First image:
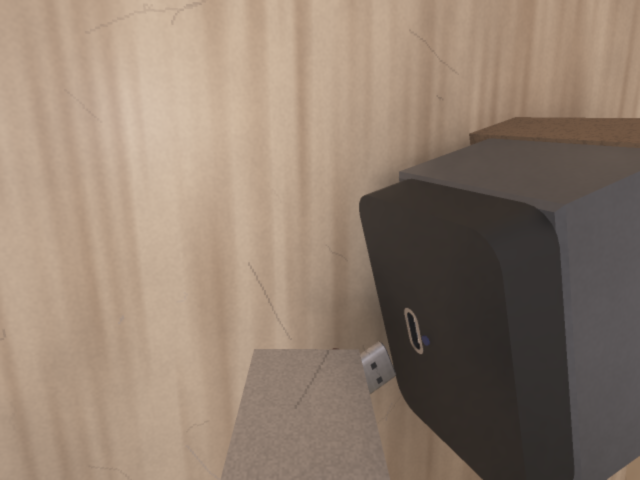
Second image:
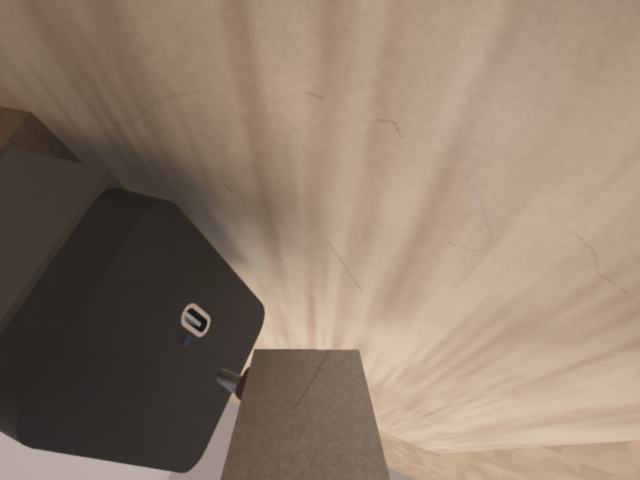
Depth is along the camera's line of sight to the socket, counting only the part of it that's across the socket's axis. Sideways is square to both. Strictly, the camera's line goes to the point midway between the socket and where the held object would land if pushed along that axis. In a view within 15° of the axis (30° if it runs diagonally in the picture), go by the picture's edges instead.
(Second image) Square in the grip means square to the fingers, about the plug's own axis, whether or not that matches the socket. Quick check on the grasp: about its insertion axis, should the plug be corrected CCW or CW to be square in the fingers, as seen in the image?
CW
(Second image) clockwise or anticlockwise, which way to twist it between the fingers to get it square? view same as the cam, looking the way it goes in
clockwise
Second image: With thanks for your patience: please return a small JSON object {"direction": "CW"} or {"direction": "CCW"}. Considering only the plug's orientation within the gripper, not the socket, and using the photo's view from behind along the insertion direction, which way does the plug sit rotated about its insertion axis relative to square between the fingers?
{"direction": "CCW"}
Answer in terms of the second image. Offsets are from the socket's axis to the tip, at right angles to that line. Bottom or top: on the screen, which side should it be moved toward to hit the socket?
top
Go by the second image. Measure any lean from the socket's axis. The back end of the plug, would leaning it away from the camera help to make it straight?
Yes
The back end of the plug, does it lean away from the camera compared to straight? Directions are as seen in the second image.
No
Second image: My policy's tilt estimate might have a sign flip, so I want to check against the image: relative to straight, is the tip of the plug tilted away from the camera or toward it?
The tip is tilted away from the camera.
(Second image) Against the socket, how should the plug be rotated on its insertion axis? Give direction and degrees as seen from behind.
Anticlockwise 5°
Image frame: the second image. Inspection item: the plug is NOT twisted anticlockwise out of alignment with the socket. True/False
True
